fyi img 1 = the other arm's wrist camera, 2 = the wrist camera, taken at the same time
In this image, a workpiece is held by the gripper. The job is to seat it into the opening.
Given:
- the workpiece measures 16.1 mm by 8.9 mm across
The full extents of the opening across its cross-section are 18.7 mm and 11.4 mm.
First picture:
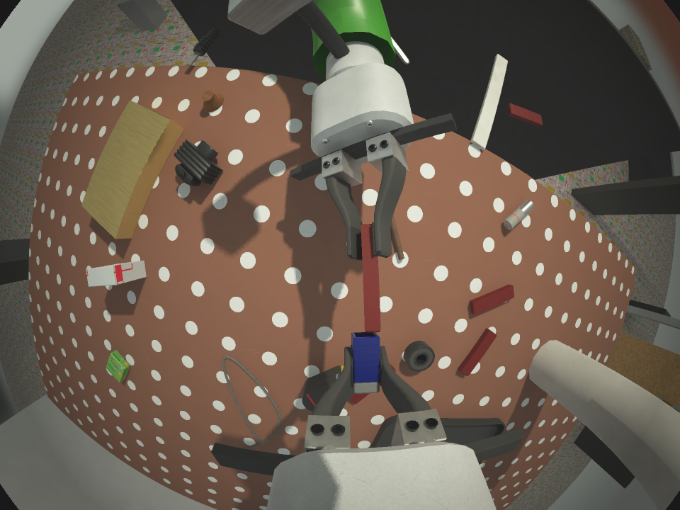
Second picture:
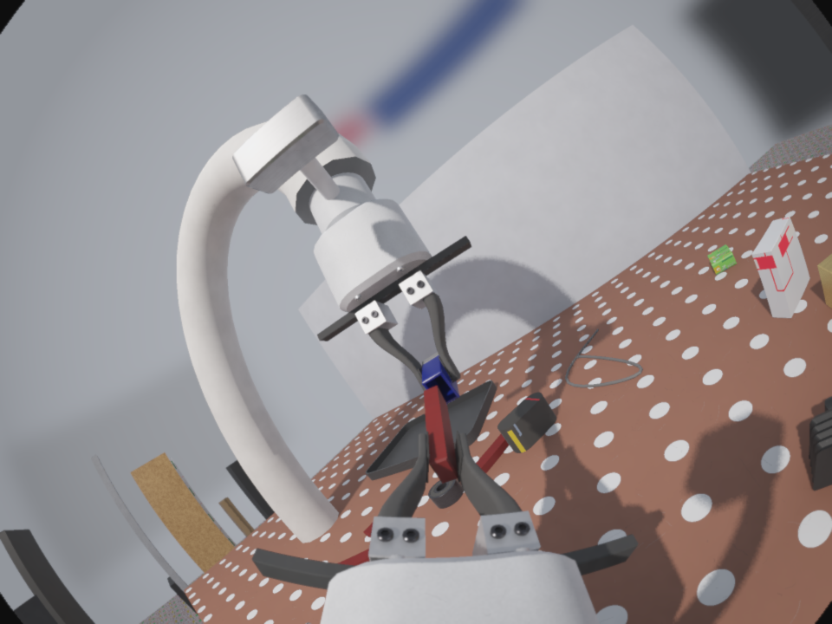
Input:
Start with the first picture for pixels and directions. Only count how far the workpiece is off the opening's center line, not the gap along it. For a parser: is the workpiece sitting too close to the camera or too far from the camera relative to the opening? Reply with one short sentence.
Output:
It is too far from the camera.
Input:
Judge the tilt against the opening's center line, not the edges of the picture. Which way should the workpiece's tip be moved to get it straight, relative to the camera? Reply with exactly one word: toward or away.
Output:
away
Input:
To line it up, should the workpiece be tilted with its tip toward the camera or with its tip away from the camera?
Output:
Tilt it 3.1° with its tip away from the camera.
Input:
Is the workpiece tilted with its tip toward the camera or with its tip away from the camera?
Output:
It's tilted 3.1° with its tip toward the camera.
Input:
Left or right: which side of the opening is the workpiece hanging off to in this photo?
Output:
right
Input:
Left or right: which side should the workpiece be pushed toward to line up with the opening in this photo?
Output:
left
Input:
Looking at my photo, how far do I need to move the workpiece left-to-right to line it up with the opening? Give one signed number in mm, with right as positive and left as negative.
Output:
-5.0 mm
